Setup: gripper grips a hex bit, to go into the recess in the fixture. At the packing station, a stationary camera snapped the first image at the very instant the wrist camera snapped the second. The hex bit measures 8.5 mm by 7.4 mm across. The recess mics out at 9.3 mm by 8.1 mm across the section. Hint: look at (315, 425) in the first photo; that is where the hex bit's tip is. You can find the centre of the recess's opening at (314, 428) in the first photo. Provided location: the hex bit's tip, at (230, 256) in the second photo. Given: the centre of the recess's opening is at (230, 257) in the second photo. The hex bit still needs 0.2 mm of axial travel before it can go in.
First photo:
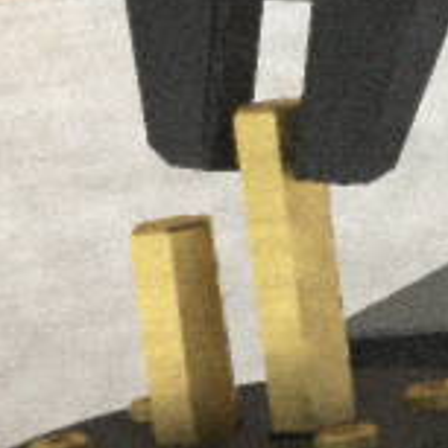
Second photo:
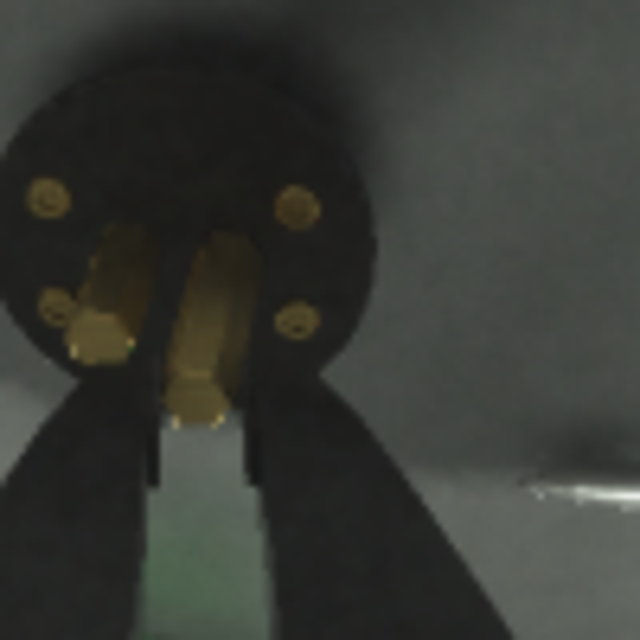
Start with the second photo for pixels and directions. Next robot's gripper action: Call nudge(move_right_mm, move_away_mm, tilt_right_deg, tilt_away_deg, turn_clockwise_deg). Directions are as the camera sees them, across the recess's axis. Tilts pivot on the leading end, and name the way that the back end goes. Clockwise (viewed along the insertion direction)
nudge(0.1, 0.2, 0, 0, 0)
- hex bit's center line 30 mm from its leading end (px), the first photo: (275, 103)
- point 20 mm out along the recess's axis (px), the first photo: (287, 213)
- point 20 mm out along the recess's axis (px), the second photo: (208, 348)
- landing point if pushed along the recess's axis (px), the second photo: (230, 255)
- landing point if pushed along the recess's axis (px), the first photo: (316, 427)
